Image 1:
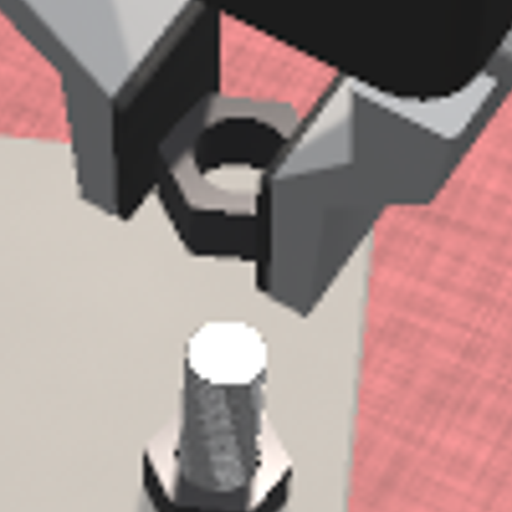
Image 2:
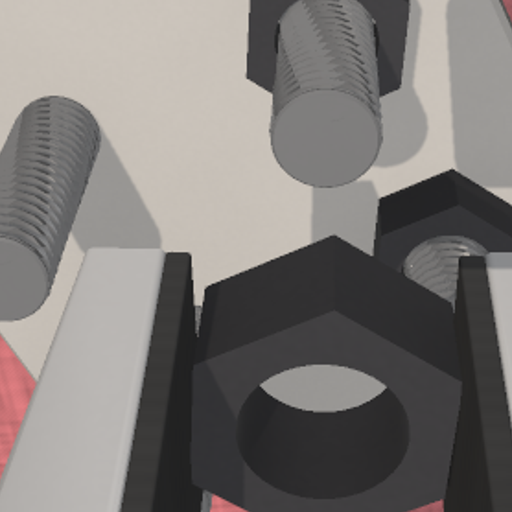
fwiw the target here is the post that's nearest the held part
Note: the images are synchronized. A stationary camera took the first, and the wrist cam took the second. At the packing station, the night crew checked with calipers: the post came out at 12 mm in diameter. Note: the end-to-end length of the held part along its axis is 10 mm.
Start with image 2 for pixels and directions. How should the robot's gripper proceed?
Move the held part 0.07 cm to the near side. Then push it straight on.
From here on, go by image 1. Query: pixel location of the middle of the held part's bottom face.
(237, 203)
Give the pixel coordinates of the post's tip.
(227, 353)
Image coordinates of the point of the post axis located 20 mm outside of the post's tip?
(234, 267)
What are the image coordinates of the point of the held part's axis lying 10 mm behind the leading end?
(241, 155)
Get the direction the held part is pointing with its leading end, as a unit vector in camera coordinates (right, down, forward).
[-0.03, 0.55, 0.83]
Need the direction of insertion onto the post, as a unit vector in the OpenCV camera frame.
[-0.03, 0.55, 0.83]
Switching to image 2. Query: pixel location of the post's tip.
(325, 141)
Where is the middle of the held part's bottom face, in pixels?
(323, 349)
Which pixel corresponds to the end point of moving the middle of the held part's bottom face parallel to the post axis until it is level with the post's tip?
(325, 147)
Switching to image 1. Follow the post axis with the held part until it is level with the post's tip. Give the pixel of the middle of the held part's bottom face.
(224, 356)
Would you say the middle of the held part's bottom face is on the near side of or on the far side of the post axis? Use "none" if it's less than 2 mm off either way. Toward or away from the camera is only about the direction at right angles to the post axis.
none
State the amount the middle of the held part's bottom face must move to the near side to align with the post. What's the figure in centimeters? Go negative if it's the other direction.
-0.06
